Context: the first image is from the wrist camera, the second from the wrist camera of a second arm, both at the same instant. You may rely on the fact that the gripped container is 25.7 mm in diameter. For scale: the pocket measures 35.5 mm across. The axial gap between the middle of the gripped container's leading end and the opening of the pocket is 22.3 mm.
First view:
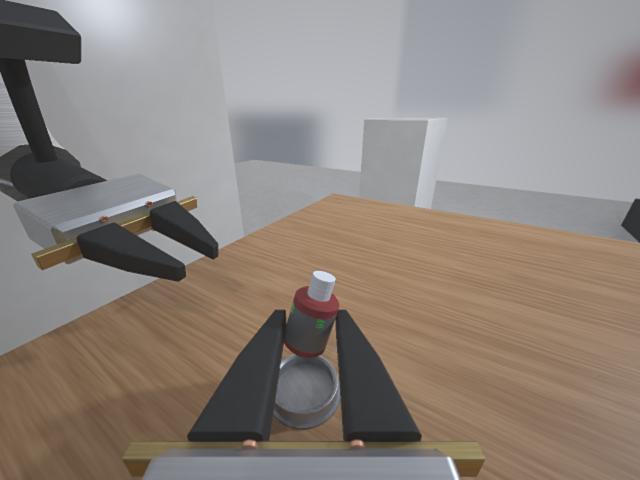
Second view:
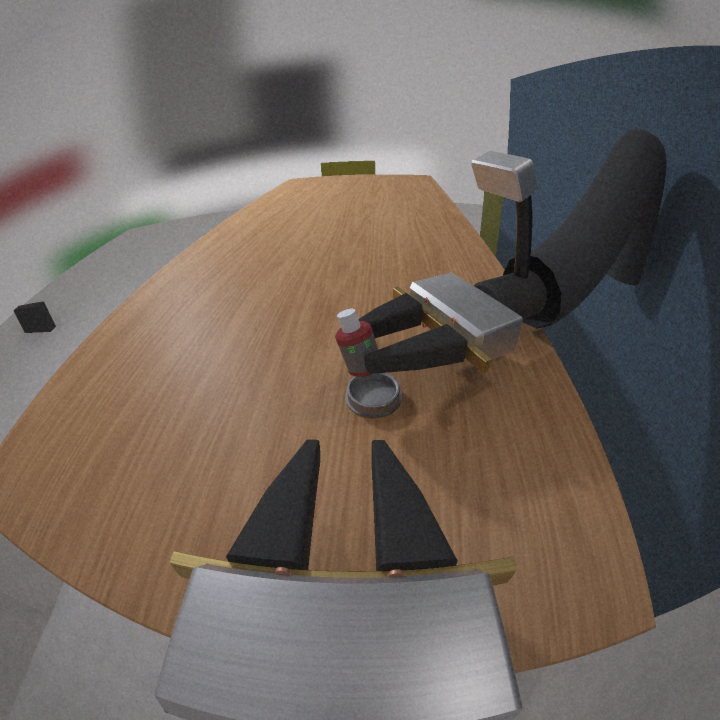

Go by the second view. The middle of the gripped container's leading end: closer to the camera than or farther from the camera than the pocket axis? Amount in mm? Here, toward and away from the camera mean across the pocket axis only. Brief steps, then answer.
The second view: lower end at [366, 368], pocket at [373, 387]
The first view: lower end at [303, 344], pocket at [304, 379]
Let g be the gap along the axis, d the offset away from the second view's camera, and s the offset to the right in the second view
s ≈ -5.3 mm
In the second view it looks 14.0 mm out along the axis: 0.72 g + 0.7 d + 0.01 s = 14.0
In the first view it looks 18.1 mm out along the axis: 0.6 g - 0.43 d - 0.68 s = 18.1
Solving: g = 22.2 mm, d = -2.7 mm
Final answer: 2.7 mm closer

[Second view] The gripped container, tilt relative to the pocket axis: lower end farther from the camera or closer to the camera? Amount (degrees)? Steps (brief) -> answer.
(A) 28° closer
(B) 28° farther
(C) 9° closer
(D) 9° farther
Lower end at [366, 368]
30 mm back along its center line: [353, 332]
If it were straight, that would be at [365, 334]
The difference has a component of 4.1 px farther from the camera
At about 0.84 px/mm, that's 4.1 / 0.84 = 4.9 mm
Its top leans asin(4.9 / 30) = 9° that way, so its lower end points closer to the camera
Final answer: C
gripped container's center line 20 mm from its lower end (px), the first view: [312, 315]
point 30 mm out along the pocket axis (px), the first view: [302, 342]
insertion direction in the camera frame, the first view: [0.00, 0.90, 0.43]
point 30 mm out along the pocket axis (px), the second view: [373, 357]
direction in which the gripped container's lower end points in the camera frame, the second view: [0.31, 0.83, 0.46]
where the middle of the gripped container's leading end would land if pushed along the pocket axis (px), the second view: [366, 390]
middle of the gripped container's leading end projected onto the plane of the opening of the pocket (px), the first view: [304, 370]

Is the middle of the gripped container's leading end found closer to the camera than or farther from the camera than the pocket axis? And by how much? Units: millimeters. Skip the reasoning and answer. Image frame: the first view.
5.9 mm farther

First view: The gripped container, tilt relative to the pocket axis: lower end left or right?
left

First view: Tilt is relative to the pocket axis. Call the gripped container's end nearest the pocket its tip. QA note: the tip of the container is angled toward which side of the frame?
Left
